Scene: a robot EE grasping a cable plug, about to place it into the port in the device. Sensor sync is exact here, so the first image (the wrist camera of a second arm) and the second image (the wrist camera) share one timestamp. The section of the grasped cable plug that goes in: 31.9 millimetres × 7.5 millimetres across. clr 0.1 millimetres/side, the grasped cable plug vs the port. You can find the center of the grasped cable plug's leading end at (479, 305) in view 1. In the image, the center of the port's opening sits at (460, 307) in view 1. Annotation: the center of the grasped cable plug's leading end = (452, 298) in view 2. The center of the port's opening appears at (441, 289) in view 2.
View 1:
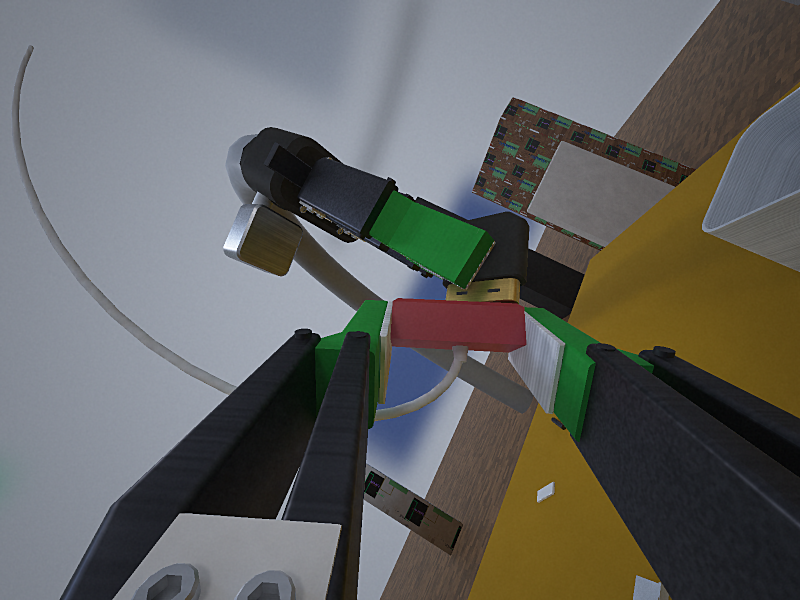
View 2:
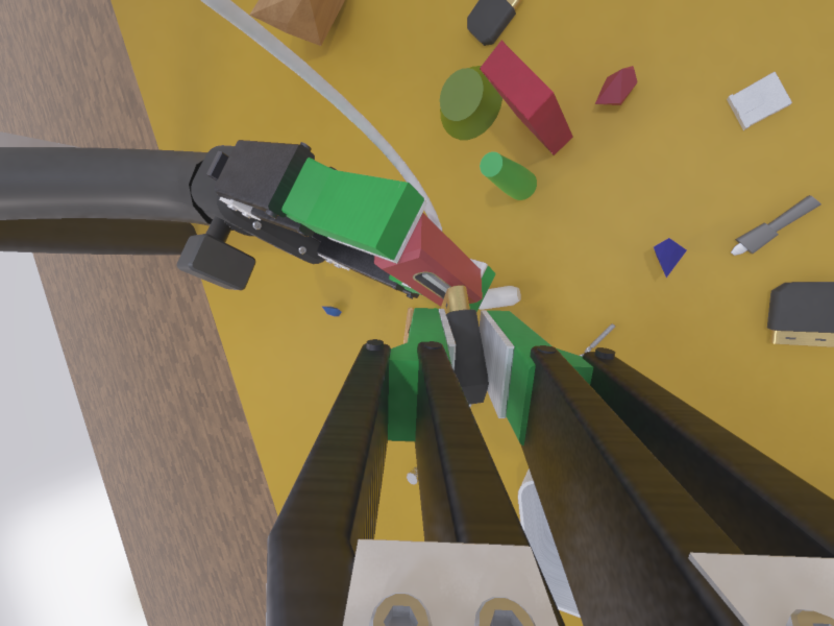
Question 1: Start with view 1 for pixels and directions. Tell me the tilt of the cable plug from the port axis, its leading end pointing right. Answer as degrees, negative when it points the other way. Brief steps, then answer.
Leading end at (479, 305)
30 mm back along its center line: (486, 245)
If it were straight, that would be at (478, 241)
The difference has a component of 8.1 px right
At about 2.29 px/mm, that's 8.1 / 2.29 = 3.5 mm
Its tail end leans asin(3.5 / 30) = 7° that way, so its leading end points left
=> -7
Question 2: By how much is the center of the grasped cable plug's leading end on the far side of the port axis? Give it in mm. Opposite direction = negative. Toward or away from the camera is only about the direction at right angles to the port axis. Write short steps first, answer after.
View 1: leading end at (479, 305), port at (460, 307)
View 2: leading end at (452, 298), port at (441, 289)
Let g be the gap along the axis, d the offset away from view 1's camera, and s the offset to the right in view 1
s ≈ 8.0 mm
In view 1 it looks 0.9 mm out along the axis: 0.96 g - 0.27 d + 0.01 s = 0.9
In view 2 it looks 4.5 mm across the axis (right is positive): 0.95 d + 0.31 s = 4.5
Solving: g = 1.5 mm, d = 2.1 mm
=> 2.1
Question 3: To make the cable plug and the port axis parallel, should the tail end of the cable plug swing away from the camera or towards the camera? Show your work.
Leading end at (479, 305)
30 mm back along its center line: (486, 245)
If it were straight, that would be at (478, 241)
The difference has a component of 3.3 px away from the camera
At about 1.01 px/mm, that's 3.3 / 1.01 = 3.3 mm
Its tail end leans asin(3.3 / 30) = 6° that way, so its leading end points towards the camera
=> towards
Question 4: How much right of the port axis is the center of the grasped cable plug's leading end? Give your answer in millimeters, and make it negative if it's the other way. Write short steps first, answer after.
Leading end at (479, 305), port at (460, 307)
Gap along the axis ≈ 1.5 mm
Pushed straight in, it lands at (479, 309)
Its miss has a component of 19.3 px right
Scale that way ≈ 2.43 px/mm
Offset = 19.3 / 2.43 = 7.9 mm
=> 7.9
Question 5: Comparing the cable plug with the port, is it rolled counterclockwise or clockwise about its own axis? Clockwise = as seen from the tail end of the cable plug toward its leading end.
clockwise
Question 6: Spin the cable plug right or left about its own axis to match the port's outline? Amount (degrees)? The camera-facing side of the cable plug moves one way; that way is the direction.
35° right
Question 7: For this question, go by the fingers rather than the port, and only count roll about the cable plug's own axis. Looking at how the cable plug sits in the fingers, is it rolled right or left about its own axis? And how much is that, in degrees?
0°
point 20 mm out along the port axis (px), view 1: (460, 264)
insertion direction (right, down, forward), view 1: [-0.05, 0.96, -0.28]
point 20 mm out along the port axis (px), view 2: (441, 336)
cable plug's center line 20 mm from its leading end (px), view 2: (459, 345)
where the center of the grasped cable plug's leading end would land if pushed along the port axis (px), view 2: (452, 295)
